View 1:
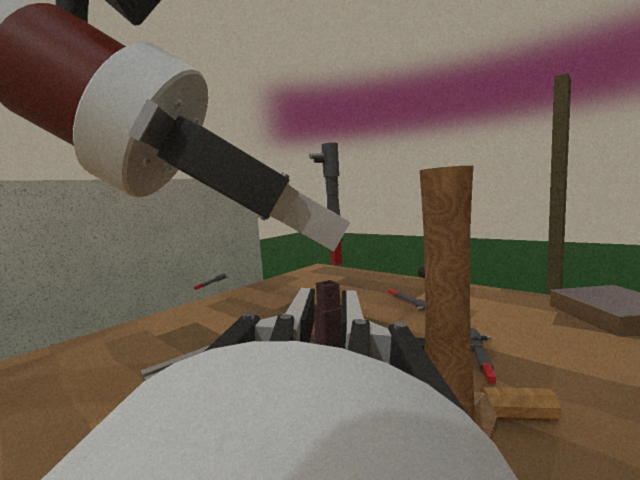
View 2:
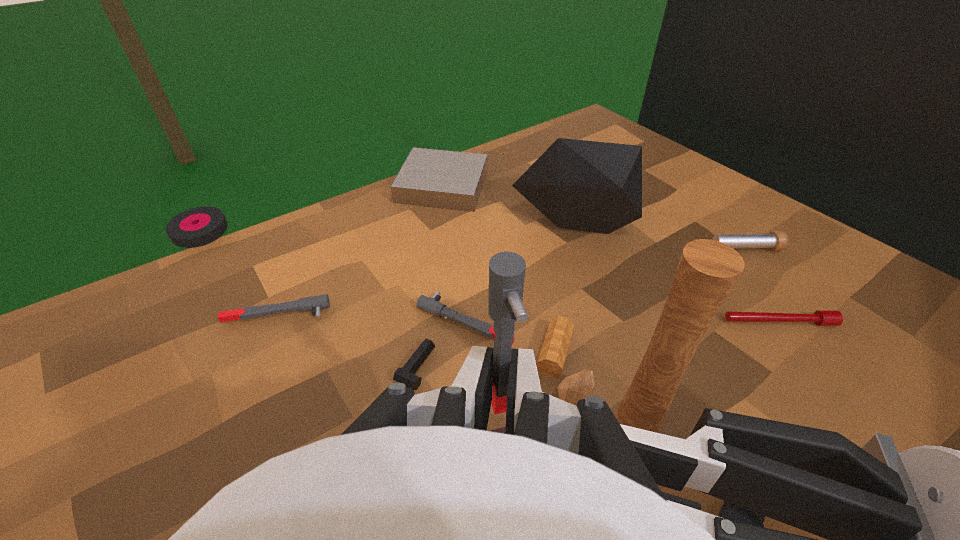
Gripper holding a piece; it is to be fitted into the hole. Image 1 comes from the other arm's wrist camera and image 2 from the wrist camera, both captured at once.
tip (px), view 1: [336, 264]
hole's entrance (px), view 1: [327, 282]
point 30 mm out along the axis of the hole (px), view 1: [324, 236]
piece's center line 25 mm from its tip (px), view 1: [334, 225]
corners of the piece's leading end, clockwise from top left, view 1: [331, 264], [338, 262], [342, 264], [335, 265]
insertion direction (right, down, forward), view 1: [0.07, 0.99, 0.14]
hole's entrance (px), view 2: [506, 439]
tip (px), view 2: [499, 407]
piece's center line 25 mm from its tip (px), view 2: [501, 369]
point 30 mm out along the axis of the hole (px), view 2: [509, 398]
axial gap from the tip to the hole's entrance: 11 mm
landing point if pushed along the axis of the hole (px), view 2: [498, 421]
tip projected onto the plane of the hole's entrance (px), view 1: [337, 280]
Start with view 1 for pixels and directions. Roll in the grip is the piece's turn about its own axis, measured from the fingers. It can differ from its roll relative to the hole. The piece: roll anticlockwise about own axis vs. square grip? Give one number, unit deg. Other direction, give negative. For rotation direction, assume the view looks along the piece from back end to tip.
21.2
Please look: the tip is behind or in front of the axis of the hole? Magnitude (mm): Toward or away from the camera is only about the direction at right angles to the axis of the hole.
5 mm behind
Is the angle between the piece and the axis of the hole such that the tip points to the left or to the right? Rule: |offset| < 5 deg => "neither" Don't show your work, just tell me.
neither
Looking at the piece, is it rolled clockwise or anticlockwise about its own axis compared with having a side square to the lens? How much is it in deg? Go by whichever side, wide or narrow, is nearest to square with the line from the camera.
Hard to tell from this view: probably between 6.0 deg clockwise and 51.0 deg anticlockwise. I'd look again from closer, or from another side.
